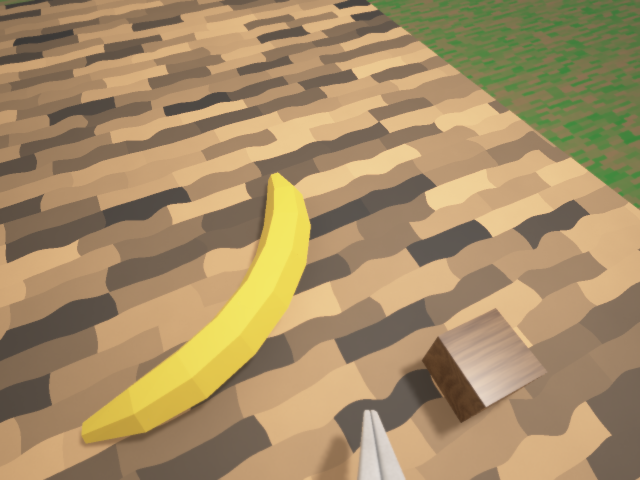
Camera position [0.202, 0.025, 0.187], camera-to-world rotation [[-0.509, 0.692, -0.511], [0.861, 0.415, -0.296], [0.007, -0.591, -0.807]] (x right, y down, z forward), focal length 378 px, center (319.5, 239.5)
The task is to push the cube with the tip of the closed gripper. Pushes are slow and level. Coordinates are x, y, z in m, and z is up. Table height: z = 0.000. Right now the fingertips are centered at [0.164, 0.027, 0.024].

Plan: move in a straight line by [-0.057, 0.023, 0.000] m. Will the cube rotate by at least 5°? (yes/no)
yes
